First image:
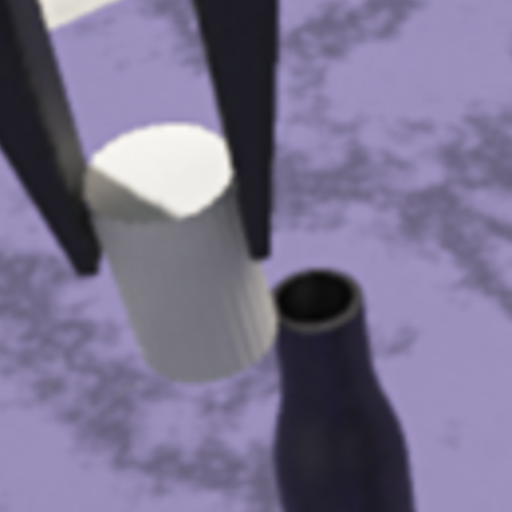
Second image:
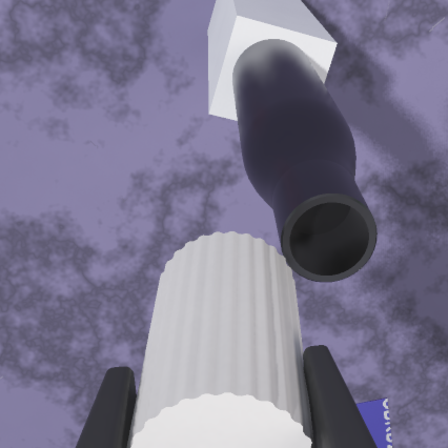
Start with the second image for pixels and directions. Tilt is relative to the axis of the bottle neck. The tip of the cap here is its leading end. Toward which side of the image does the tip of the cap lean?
Right
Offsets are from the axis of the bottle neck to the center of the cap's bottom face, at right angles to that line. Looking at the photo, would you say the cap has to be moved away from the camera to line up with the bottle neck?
No
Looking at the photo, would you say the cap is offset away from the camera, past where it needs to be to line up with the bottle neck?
Yes
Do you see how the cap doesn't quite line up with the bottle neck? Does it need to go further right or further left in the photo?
It needs to go further right.
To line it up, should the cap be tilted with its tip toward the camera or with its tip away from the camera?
Tilt it 2° with its tip away from the camera.
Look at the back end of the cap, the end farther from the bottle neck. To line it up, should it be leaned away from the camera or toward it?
Toward it
